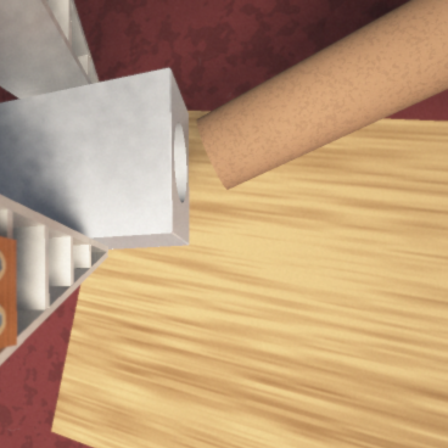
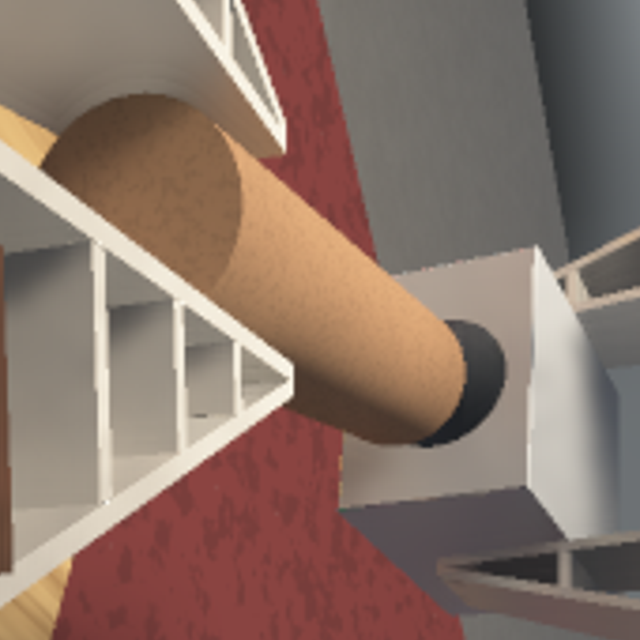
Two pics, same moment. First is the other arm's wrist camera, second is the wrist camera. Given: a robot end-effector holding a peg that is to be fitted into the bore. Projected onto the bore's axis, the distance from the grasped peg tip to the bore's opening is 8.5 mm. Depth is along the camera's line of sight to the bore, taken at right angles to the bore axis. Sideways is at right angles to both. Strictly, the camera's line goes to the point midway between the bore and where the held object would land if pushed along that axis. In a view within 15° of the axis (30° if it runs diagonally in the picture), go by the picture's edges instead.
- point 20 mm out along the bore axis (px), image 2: [392, 324]
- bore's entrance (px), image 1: [180, 163]
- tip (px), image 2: [395, 376]

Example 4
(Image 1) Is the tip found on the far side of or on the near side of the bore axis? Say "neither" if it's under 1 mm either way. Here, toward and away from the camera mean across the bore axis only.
far side

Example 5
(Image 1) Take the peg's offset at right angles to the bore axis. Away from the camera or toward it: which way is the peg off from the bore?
away

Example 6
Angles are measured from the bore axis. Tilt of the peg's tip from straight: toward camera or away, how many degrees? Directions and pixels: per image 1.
Away, 2°

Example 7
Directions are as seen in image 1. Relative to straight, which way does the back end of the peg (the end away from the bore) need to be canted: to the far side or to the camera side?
Far side
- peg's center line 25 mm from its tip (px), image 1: [304, 108]
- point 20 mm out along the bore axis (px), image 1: [255, 153]
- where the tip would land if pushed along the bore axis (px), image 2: [414, 400]
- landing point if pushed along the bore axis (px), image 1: [182, 158]
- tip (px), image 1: [213, 154]
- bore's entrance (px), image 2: [438, 383]

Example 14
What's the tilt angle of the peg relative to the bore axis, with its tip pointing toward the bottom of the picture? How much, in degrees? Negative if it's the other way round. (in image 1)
21

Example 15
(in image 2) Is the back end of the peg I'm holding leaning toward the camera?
Yes.

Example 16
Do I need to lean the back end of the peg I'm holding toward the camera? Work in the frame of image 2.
No.
